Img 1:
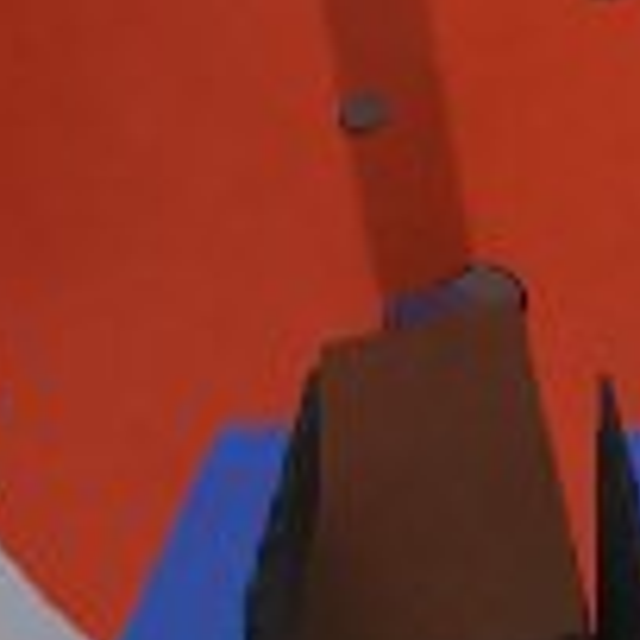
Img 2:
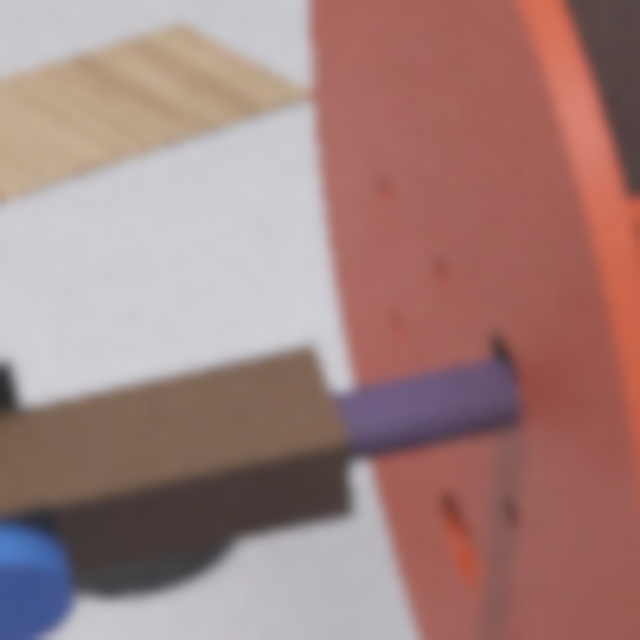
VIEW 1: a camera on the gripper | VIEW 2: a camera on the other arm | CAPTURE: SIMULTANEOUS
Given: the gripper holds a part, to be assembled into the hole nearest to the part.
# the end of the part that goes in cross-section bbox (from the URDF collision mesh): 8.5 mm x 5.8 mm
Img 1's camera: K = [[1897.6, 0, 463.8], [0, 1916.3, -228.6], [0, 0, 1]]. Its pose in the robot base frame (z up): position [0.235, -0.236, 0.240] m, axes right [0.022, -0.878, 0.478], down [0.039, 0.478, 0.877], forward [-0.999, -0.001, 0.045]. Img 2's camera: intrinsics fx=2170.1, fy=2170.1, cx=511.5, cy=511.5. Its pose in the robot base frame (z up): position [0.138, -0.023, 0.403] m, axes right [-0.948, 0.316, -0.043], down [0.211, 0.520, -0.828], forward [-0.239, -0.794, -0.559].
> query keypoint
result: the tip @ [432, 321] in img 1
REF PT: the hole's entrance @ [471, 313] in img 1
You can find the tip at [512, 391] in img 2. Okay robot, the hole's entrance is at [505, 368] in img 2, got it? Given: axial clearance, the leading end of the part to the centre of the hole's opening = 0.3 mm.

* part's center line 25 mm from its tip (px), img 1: [440, 425]
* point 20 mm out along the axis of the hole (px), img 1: [478, 403]
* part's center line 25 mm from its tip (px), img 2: [280, 441]
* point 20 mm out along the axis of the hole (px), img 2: [323, 405]
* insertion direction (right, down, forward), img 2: [0.95, -0.21, 0.24]
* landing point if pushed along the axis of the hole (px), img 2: [514, 391]
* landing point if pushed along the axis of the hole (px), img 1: [432, 320]
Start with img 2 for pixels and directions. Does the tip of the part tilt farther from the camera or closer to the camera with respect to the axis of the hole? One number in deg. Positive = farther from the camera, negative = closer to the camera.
-2
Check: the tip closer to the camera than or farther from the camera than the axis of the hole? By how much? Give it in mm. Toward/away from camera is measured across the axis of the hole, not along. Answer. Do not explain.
2 mm closer
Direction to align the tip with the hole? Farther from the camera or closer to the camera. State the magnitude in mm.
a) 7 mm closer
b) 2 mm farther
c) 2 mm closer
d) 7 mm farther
b
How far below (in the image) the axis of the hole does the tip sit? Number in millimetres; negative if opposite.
3
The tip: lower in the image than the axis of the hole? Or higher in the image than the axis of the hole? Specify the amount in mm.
3 mm lower
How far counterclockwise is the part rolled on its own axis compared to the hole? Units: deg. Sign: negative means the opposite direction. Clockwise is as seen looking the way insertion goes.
-15
